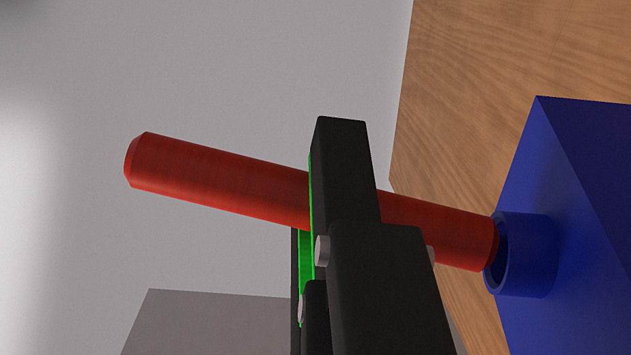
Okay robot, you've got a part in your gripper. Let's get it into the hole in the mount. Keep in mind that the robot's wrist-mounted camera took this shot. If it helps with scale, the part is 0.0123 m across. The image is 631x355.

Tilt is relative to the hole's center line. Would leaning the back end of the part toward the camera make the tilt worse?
No
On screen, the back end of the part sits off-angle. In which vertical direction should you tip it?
Down
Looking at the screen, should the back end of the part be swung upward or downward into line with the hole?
downward
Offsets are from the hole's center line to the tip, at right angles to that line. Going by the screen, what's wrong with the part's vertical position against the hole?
It's high
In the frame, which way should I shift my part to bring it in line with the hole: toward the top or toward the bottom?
bottom
